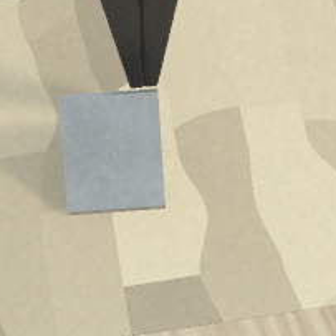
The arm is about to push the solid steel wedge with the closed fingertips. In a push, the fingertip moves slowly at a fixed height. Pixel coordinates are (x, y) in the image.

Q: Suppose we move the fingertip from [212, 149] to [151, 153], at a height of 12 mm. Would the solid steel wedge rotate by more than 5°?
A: No
